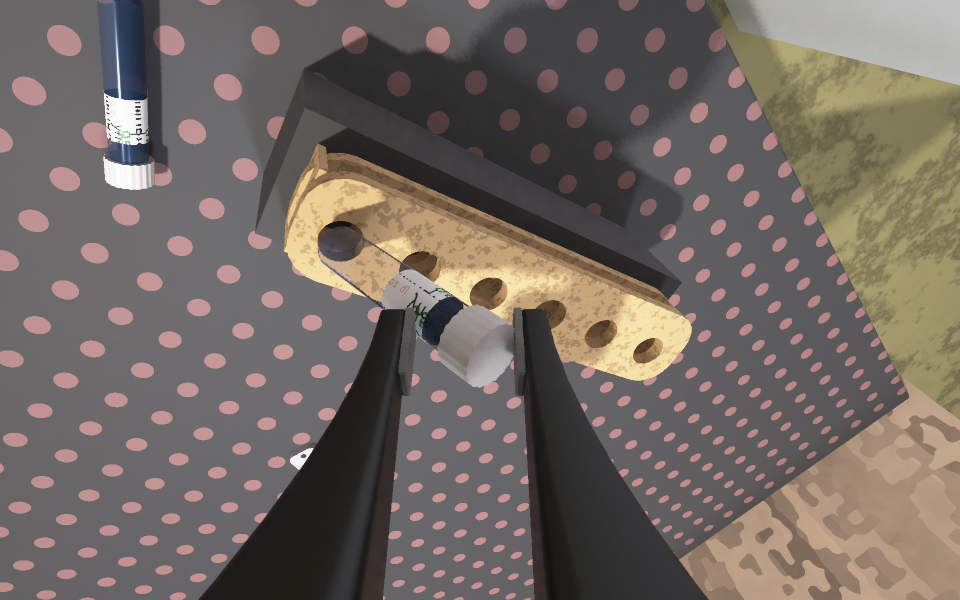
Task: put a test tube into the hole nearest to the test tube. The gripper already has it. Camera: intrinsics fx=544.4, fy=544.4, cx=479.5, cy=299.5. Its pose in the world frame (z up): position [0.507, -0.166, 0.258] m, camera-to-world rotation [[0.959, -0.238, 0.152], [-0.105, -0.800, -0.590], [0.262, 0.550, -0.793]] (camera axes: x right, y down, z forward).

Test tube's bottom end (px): (336, 246)
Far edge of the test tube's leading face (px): (338, 263)
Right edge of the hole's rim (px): (364, 239)
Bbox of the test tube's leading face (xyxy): [318, 227, 354, 264]
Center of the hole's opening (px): (341, 241)

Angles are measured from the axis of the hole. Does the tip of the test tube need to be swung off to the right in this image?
Yes.

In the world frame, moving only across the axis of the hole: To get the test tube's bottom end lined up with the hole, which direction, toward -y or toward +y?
-y
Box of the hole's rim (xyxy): [317, 220, 364, 261]
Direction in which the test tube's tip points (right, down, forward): [-0.69, -0.43, 0.59]

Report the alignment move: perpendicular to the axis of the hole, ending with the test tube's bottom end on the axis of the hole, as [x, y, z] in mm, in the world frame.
[1.3, -2.0, 0.0]

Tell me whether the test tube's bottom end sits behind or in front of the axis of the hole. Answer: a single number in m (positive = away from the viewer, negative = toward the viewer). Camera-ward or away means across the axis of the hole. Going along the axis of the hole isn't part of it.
-0.0018
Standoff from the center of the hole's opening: 0.0061 m
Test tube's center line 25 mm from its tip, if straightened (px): (341, 288)
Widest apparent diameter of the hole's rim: 47 px
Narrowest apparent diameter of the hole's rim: 41 px

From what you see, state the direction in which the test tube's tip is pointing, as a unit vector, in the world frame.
[-0.47, 0.07, -0.88]
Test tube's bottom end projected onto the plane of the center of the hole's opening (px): (335, 237)
